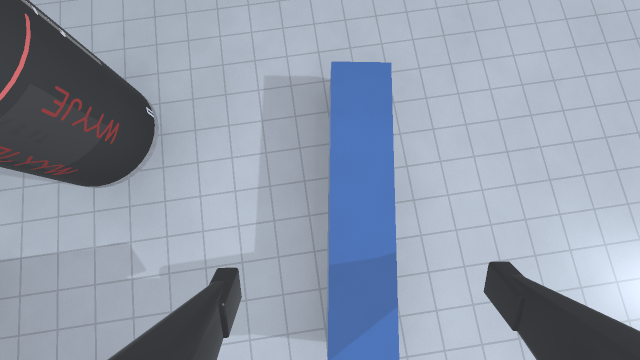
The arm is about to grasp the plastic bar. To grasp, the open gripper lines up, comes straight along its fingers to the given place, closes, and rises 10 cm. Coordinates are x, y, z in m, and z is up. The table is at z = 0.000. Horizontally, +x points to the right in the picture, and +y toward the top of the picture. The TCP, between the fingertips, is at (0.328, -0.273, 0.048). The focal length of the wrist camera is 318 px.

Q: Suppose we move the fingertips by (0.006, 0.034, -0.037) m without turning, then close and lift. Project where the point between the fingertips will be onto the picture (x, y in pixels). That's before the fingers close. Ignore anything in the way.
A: (363, 206)

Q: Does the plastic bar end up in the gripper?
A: Yes.
